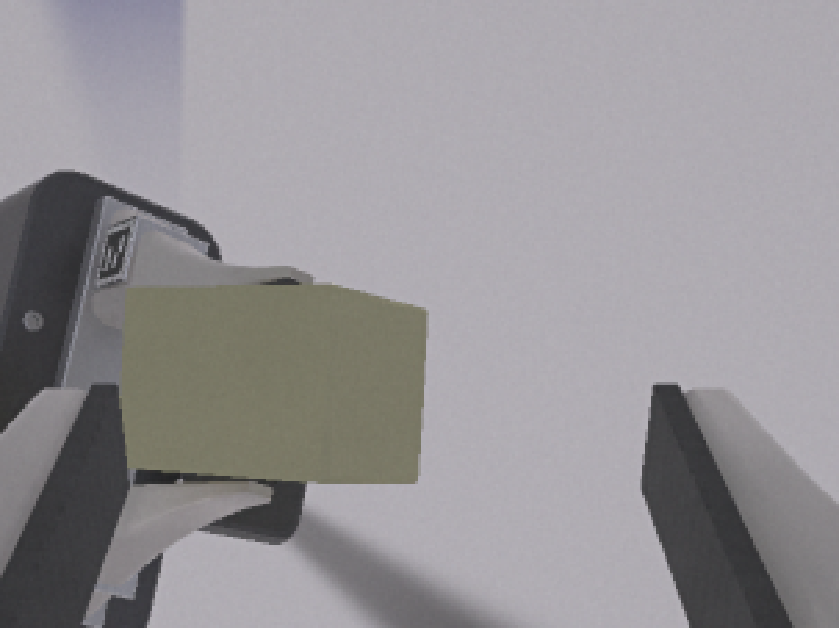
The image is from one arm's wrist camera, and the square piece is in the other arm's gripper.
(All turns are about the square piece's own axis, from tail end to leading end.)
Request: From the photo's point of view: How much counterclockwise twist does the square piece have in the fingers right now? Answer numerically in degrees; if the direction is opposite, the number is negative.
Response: 13

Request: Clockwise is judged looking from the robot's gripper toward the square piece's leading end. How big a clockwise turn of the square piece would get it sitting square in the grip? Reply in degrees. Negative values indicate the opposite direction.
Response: -13
